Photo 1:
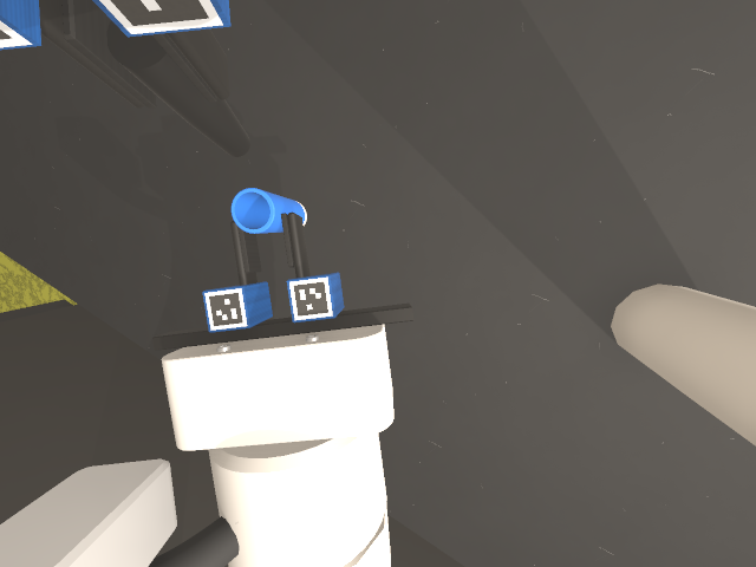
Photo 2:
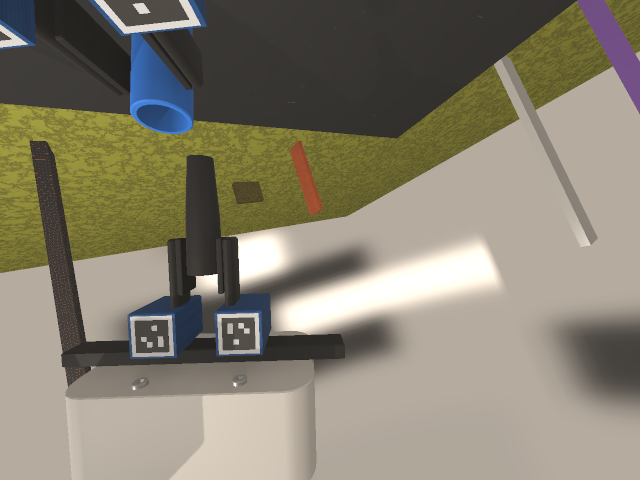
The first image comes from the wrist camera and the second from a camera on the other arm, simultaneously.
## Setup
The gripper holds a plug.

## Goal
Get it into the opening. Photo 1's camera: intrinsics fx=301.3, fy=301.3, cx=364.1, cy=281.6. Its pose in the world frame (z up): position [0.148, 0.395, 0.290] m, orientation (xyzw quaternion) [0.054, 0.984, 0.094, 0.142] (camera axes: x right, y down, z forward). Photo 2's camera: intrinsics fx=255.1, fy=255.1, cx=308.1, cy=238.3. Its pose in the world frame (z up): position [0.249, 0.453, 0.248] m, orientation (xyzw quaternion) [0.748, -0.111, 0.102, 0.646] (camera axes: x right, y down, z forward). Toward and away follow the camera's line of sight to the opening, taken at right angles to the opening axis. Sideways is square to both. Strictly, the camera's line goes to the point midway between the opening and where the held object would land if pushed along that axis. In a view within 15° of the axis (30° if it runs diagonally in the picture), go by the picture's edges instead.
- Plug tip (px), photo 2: (200, 158)
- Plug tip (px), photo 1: (236, 143)
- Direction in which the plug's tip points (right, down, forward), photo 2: [-0.02, -1.00, -0.05]
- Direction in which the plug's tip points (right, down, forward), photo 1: [0.02, 0.02, 1.00]
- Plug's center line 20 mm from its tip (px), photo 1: (206, 110)
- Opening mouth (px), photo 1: (252, 210)
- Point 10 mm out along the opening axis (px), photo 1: (240, 209)
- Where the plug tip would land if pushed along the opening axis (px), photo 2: (200, 155)
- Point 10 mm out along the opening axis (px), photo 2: (163, 150)
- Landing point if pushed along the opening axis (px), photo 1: (238, 144)
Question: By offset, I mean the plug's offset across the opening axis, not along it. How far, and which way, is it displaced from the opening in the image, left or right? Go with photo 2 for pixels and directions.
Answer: 11.4 mm right
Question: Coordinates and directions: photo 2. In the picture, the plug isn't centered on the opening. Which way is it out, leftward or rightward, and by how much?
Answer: Rightward, 11.4 mm
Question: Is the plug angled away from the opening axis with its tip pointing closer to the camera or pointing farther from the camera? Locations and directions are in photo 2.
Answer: Closer
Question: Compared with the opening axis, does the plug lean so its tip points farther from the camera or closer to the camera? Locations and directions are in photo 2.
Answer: Closer
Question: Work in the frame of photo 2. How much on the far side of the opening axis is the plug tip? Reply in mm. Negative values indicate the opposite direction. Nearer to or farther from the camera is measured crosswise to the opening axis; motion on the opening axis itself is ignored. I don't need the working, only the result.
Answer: 20.9
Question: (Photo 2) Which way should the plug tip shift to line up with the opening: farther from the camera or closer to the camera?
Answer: Closer
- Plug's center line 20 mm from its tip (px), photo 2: (202, 208)
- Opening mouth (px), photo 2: (163, 119)
